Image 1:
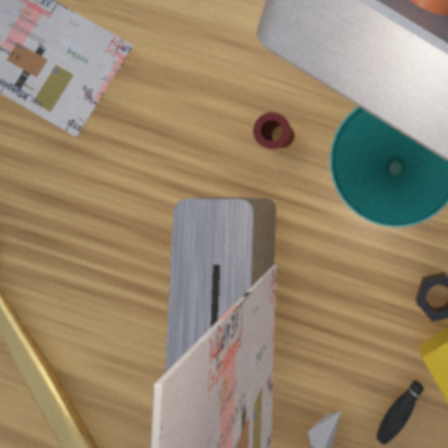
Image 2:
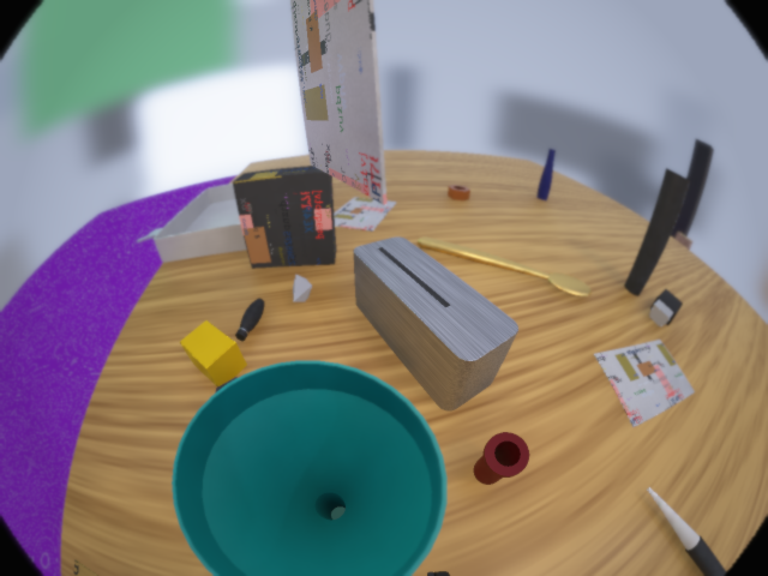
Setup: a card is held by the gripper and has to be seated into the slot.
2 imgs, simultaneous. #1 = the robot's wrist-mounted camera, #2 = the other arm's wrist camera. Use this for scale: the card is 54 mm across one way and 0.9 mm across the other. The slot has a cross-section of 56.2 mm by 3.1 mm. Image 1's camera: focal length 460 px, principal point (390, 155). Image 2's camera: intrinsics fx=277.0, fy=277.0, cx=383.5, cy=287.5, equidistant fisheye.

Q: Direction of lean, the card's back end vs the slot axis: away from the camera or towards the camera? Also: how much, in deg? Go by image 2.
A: Towards, 3°

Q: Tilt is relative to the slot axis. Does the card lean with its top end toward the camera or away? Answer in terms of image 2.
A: toward

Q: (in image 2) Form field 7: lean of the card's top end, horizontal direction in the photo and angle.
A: Left, 5°

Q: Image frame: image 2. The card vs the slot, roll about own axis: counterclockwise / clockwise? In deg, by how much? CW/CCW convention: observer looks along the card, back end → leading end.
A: 0°

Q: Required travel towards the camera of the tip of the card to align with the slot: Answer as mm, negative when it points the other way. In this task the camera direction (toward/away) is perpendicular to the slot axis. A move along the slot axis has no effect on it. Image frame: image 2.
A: -27.9
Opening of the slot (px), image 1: (213, 334)
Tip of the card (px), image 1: (272, 357)
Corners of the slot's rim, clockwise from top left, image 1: (212, 264), (220, 264), (214, 405), (206, 405)
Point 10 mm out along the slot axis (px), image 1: (203, 342)
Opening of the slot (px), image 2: (409, 272)
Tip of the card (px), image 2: (338, 178)
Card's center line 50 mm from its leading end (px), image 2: (320, 14)
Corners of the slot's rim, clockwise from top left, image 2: (377, 248), (382, 247), (451, 305), (445, 307)
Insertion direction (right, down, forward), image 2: [-0.02, 0.80, 0.60]
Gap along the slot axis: 52.1 mm
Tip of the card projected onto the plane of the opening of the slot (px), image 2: (346, 310)
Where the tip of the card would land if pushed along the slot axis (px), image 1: (305, 310)
